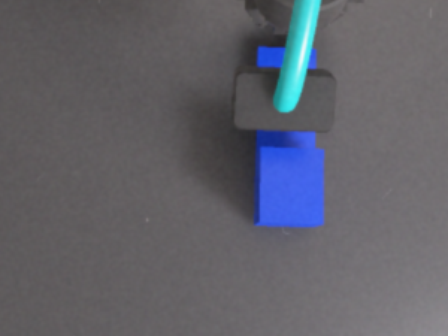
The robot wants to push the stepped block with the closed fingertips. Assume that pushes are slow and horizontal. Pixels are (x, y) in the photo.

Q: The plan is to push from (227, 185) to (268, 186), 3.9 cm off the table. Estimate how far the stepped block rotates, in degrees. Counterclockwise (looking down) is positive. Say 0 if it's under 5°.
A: 11
